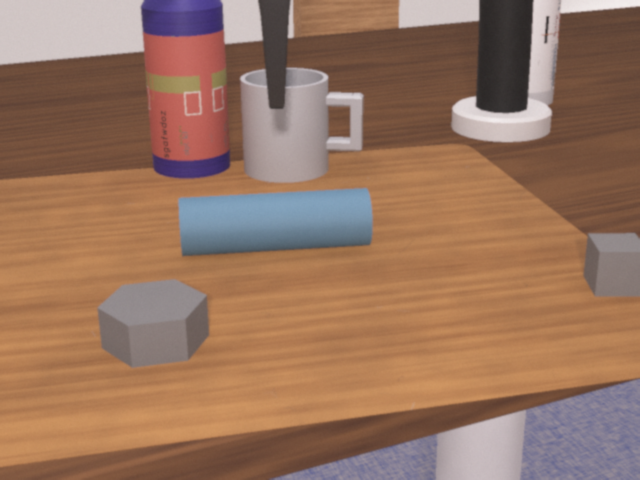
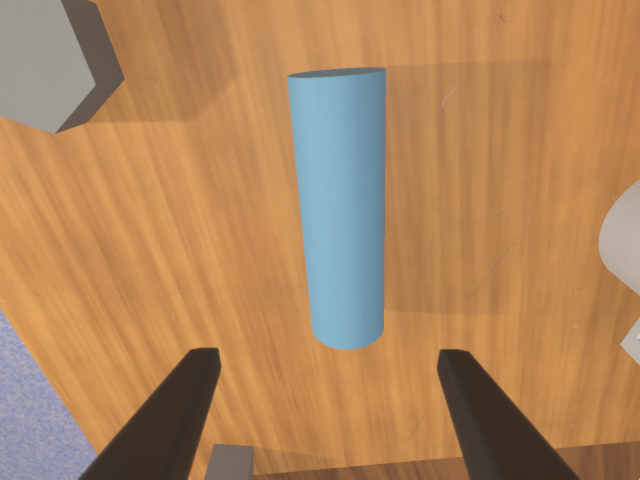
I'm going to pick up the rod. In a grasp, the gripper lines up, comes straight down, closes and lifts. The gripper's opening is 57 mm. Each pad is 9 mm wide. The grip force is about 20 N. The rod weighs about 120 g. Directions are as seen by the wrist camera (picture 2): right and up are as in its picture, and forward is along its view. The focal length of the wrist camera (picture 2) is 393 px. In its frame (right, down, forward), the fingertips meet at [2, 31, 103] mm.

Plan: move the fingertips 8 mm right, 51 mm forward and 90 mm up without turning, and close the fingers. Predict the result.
It's held firmly, and lifts cleanly.
